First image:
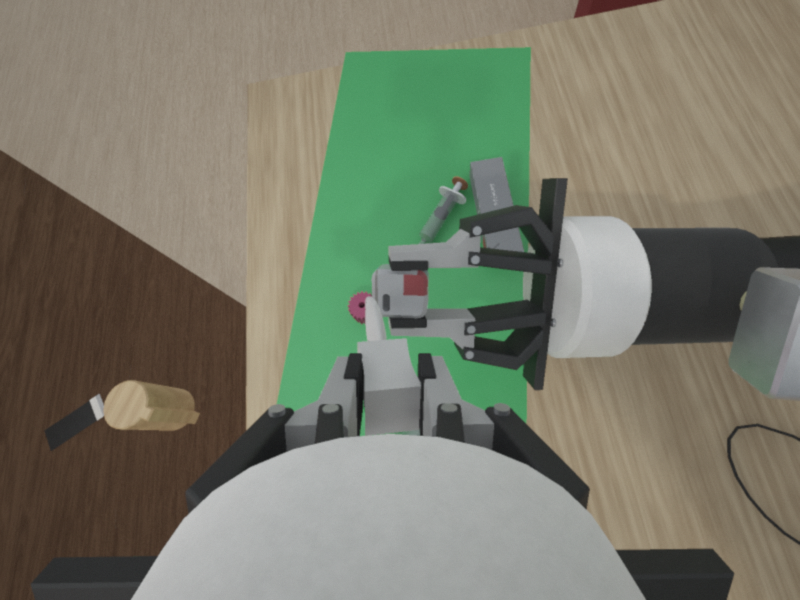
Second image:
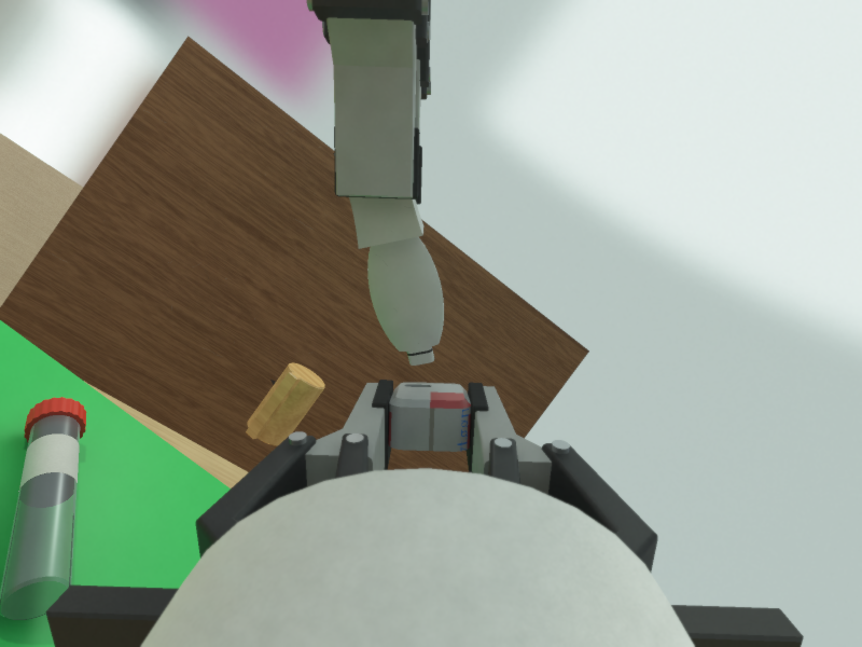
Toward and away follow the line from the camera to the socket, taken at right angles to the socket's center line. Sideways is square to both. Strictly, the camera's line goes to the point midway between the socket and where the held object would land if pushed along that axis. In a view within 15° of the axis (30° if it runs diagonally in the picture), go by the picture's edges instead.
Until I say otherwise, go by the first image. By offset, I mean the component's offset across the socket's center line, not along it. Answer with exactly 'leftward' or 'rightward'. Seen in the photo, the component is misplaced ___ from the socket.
leftward

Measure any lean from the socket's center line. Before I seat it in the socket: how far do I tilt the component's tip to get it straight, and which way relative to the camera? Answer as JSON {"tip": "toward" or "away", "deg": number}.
{"tip": "away", "deg": 4}

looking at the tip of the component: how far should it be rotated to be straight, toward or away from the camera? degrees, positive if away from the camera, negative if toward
+4°

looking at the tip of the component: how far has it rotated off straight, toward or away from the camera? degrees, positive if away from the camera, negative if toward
-4°

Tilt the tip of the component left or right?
Right

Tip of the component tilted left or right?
Left

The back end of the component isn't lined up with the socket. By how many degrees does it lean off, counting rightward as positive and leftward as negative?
+21°
